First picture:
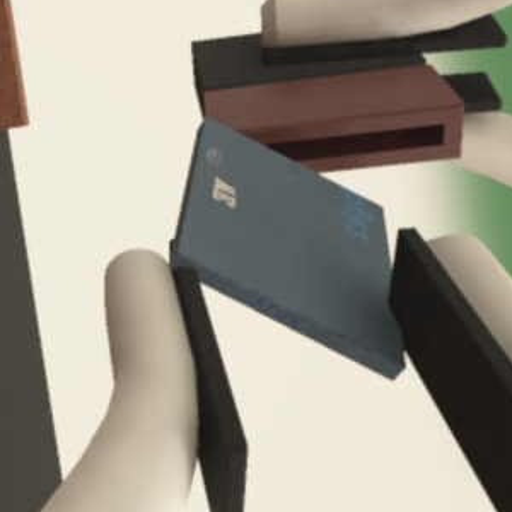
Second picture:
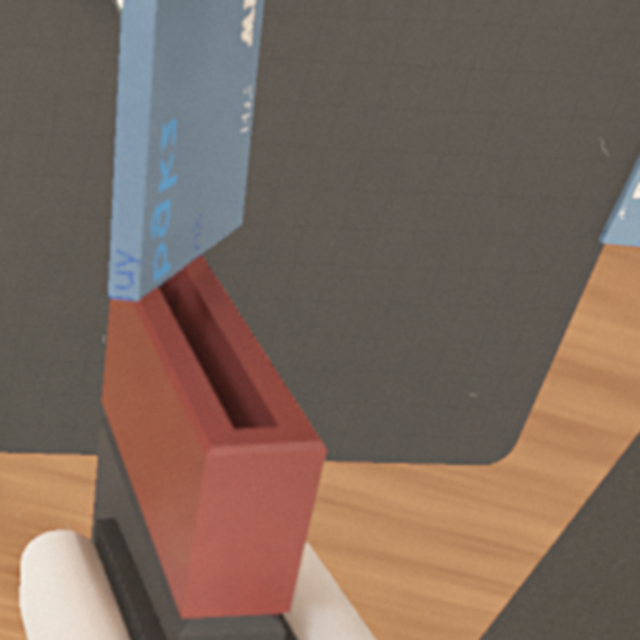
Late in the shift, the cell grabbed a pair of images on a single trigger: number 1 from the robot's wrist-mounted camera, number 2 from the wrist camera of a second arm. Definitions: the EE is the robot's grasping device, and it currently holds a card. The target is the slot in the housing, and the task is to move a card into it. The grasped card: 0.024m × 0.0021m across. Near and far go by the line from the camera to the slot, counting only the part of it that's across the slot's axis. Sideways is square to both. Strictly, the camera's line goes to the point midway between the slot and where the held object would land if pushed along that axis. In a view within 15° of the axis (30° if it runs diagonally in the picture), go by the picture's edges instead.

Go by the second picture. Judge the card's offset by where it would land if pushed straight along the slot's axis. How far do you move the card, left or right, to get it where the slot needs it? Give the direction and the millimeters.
2.4 mm right

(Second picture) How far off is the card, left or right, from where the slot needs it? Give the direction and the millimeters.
2.4 mm left

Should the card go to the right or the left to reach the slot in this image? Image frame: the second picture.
The right

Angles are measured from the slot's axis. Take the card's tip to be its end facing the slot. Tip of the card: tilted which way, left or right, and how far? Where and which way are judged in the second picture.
3° to the right

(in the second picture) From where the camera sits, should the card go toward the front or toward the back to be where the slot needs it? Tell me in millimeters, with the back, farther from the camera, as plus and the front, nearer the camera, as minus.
-5.9 mm

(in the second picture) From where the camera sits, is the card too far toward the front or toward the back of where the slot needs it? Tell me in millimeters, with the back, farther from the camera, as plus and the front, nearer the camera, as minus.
+5.9 mm

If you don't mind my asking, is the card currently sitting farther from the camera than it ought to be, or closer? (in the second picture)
farther

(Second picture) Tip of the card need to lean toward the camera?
No

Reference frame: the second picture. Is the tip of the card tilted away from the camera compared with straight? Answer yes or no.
no
